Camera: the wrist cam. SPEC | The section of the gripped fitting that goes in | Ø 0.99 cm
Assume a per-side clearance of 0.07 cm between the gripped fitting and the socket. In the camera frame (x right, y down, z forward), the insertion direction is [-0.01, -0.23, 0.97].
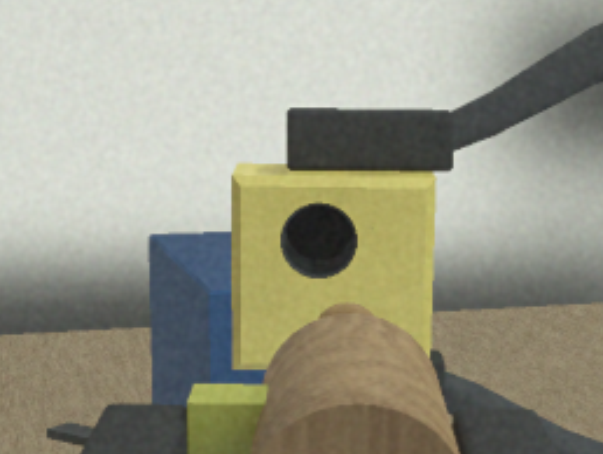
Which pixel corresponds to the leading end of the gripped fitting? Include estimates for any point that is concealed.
(346, 334)
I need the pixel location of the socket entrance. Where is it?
(318, 241)
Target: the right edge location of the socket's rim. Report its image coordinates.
(353, 241)
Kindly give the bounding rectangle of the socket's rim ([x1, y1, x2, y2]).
[284, 206, 353, 275]
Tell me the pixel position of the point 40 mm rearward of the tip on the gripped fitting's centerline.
(352, 427)
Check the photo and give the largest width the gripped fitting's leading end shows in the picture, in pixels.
64 px
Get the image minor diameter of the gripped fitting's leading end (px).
62 px
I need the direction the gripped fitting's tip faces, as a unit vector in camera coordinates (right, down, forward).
[-0.01, -0.23, 0.97]
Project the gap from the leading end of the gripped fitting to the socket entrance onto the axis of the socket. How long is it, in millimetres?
Can't tell exactly from nearly end-on: about 6 to 27 mm. A side view would settle it.
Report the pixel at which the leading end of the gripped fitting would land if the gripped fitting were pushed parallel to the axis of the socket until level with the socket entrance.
(344, 299)
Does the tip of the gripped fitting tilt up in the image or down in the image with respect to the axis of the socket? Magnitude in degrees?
0.0°
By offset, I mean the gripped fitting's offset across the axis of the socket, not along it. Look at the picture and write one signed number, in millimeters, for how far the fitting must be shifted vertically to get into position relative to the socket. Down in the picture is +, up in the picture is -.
-9.7 mm
